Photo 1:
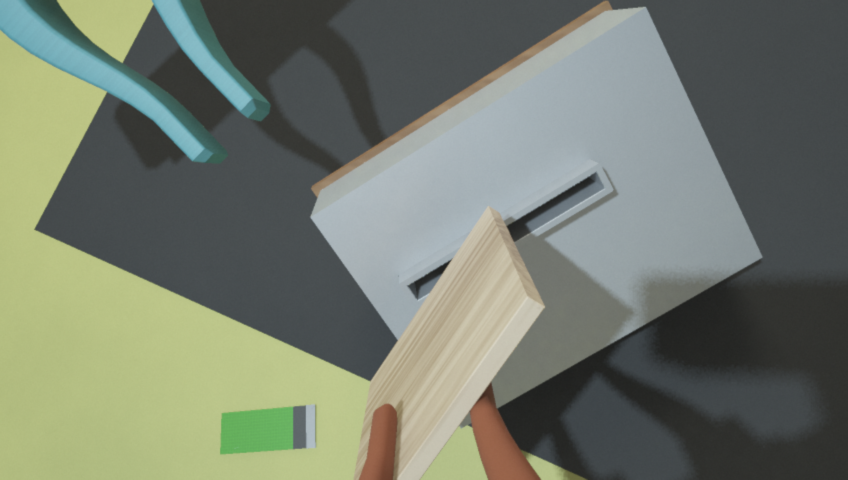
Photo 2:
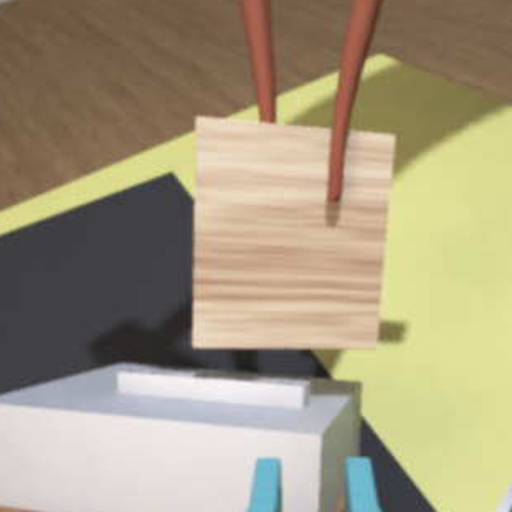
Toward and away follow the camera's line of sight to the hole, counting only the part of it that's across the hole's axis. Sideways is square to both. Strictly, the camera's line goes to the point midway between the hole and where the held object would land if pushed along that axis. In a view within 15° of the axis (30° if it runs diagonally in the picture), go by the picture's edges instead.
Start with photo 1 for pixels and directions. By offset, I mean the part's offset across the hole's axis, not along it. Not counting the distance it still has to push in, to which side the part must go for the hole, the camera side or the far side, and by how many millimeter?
To the camera side, 5.4 mm.

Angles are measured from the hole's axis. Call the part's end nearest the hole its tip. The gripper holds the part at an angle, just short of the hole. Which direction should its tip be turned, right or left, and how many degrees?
Left, 3 degrees

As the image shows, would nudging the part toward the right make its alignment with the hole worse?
No

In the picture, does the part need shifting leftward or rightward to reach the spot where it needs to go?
It needs shifting rightward.

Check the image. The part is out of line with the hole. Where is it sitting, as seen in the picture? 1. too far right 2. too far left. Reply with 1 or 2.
2

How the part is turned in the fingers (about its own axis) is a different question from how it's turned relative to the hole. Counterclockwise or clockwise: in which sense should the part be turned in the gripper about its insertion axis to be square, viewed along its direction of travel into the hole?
Clockwise

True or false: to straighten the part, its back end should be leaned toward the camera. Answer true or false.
false

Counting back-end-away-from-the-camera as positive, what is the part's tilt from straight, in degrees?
-4 degrees

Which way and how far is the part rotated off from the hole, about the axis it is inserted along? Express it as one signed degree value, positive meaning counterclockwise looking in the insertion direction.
+26°

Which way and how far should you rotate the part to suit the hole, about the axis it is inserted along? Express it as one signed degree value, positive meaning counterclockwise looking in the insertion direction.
-26°

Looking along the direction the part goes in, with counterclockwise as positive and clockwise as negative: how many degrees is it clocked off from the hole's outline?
26°
